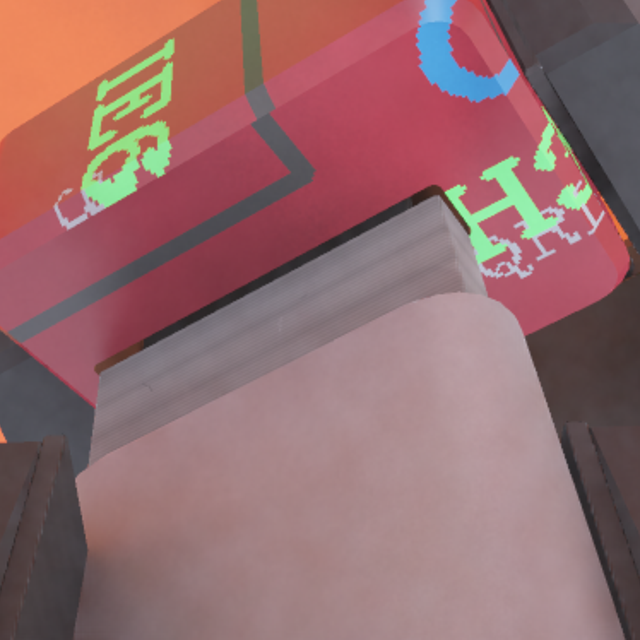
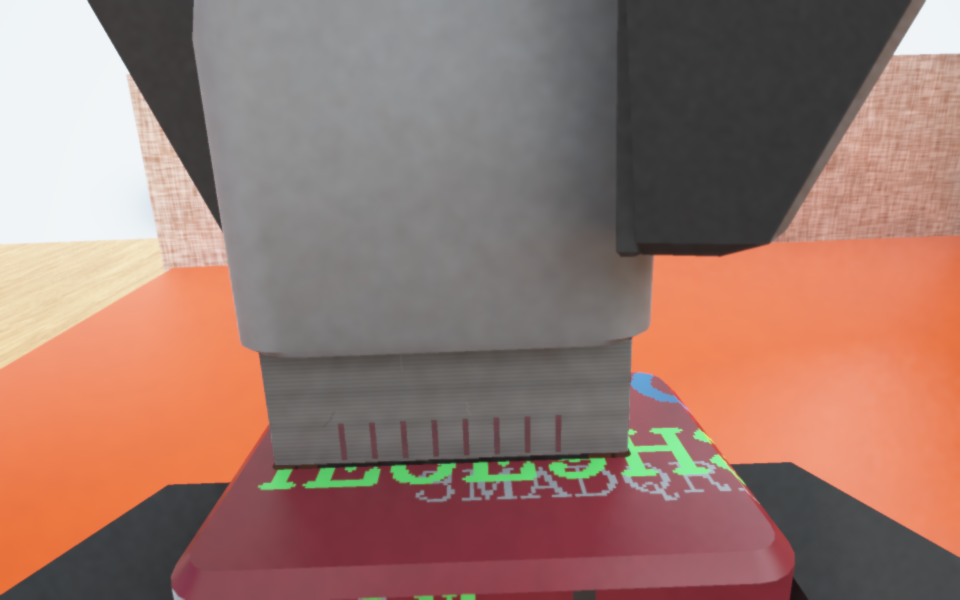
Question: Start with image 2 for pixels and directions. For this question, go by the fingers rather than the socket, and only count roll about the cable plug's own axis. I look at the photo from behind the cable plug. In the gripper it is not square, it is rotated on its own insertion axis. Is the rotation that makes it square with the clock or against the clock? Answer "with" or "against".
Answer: with
